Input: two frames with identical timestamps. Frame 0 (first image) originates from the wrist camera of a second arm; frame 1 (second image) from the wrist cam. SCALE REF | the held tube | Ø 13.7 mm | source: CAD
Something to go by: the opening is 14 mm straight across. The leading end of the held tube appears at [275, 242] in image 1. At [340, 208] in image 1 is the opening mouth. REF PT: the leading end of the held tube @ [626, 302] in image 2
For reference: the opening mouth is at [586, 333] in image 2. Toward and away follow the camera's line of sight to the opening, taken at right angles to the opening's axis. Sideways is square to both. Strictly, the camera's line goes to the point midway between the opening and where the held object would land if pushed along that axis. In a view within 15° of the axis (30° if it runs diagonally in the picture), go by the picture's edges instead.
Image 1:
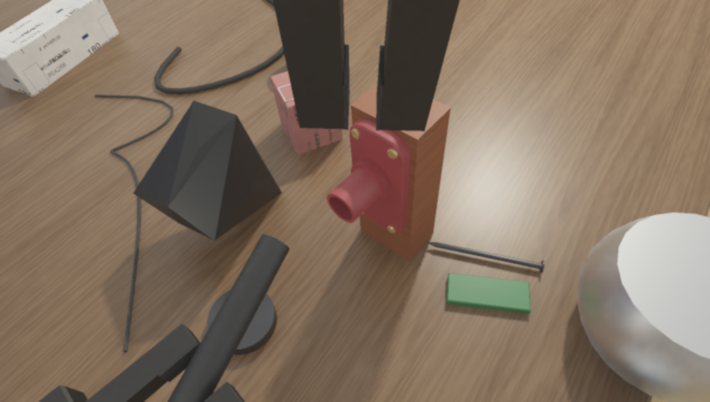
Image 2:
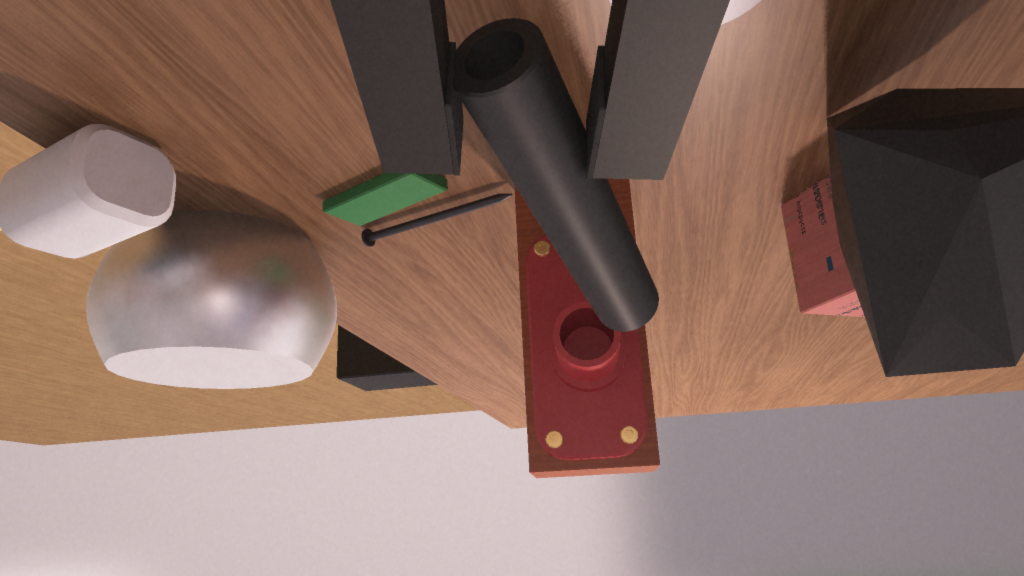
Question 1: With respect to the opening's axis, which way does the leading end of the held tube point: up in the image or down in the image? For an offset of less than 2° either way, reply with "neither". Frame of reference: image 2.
down

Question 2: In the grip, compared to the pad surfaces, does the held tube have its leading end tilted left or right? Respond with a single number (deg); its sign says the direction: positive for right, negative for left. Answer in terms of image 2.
22

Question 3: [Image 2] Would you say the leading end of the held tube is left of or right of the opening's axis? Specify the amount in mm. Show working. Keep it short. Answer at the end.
Leading end at [626, 302], opening at [586, 333]
Gap along the axis ≈ 32.6 mm
Pushed straight in, it lands at [622, 339]
Its miss has a component of 35.6 px right
Scale that way ≈ 3.92 px/mm
Offset = 35.6 / 3.92 = 9.1 mm
So: 9.1 mm right

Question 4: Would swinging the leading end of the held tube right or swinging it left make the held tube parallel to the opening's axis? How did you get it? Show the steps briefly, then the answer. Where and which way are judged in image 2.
Leading end at [626, 302]
50 mm back along its center line: [551, 161]
If it were straight, that would be at [638, 203]
The difference has a component of 84.8 px left
At about 6.57 px/mm, that's 84.8 / 6.57 = 12.9 mm
Its back end leans asin(12.9 / 50) = 15° that way, so its leading end points right
So: left

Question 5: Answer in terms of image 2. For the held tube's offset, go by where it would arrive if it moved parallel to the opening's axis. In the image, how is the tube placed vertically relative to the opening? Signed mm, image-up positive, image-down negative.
-1.9 mm

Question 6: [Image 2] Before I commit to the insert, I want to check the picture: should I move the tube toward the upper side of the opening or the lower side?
Move it toward the upper side in the picture.
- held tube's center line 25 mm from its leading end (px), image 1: [247, 294]
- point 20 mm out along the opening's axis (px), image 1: [311, 236]
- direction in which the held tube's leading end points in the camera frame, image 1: [0.41, -0.83, 0.38]
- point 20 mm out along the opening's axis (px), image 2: [585, 311]
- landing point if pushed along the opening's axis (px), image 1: [325, 196]

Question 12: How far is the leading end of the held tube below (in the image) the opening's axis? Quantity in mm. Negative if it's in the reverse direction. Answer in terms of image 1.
-8.9

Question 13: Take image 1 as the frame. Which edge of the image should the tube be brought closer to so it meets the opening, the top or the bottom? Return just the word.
bottom
